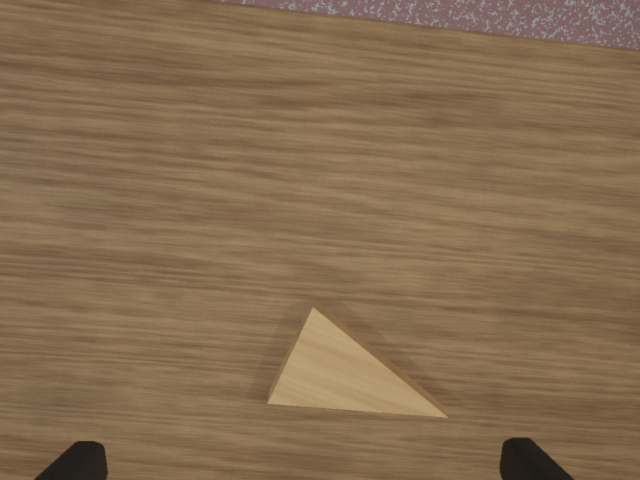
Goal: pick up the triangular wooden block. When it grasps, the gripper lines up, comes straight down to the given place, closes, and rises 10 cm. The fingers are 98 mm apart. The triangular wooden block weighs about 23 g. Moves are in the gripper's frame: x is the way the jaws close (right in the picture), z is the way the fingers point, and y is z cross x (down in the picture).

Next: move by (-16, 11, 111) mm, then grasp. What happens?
A finger catches its edge, and pushes it aside.

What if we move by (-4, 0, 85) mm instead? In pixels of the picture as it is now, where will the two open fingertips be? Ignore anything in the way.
(193, 314) and (404, 314)
